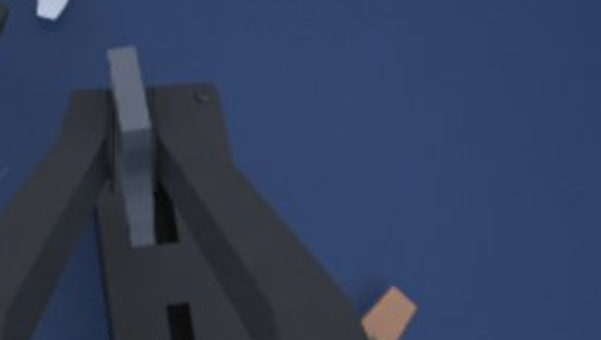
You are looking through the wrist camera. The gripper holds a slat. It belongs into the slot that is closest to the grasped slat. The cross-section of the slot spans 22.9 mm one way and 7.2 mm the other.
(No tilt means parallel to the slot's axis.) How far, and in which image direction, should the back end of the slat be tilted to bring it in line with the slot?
7° to the right

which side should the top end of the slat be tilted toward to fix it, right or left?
right

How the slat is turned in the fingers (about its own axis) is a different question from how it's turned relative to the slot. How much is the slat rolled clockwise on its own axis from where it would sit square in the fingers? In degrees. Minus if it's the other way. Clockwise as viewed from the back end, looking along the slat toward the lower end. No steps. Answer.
-7

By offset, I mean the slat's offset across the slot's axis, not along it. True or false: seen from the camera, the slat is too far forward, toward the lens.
True

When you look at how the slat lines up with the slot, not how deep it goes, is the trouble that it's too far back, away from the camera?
No

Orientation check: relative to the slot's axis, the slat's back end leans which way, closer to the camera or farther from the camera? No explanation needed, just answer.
farther

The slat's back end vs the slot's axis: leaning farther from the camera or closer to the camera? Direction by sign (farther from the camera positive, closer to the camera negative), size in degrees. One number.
8

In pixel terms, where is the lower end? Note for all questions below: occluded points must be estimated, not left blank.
(136, 211)

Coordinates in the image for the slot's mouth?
(162, 208)

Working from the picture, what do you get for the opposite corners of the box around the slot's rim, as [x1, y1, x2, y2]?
[145, 172, 179, 245]

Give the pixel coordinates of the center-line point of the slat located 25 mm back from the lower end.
(133, 168)

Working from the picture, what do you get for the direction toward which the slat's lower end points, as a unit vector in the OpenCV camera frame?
[0.00, 0.49, 0.87]

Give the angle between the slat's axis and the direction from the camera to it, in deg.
26

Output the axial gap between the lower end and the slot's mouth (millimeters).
13.3

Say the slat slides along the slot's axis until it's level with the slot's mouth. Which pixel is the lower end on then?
(134, 223)

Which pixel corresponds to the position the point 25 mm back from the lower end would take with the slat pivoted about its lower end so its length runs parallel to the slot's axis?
(142, 182)

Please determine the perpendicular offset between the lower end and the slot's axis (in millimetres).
10.2
